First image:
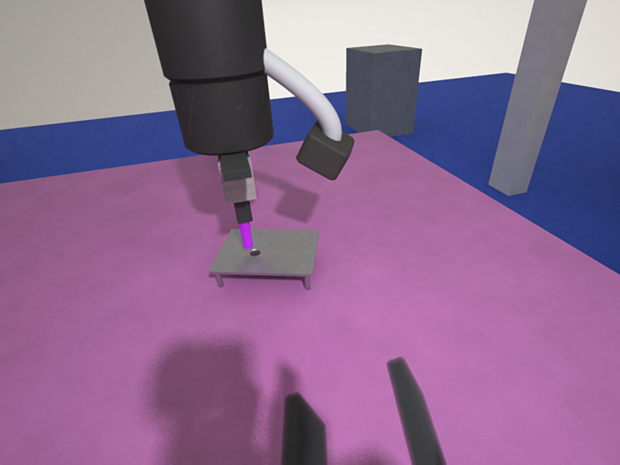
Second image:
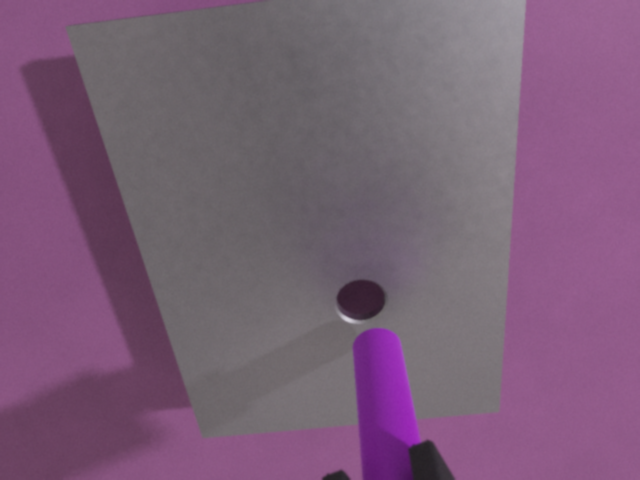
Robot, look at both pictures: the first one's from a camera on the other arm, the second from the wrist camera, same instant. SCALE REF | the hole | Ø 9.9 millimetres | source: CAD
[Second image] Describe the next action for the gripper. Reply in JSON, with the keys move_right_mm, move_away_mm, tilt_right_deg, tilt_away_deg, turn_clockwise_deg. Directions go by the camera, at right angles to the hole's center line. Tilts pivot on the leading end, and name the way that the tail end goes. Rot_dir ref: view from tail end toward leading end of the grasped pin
{"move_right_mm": -1.9, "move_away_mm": -4.7, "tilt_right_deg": 0, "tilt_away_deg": 0, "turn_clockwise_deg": 0}
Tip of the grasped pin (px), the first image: [248, 246]
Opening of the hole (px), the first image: [255, 252]
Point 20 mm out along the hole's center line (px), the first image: [252, 234]
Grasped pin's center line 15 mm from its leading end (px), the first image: [245, 232]
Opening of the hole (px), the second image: [361, 302]
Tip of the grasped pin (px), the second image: [376, 347]
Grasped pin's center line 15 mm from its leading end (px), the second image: [385, 407]
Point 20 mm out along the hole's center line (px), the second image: [369, 372]
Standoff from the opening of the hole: 9 mm
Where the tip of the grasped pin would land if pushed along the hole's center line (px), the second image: [372, 319]
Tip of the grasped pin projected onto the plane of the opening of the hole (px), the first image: [249, 253]
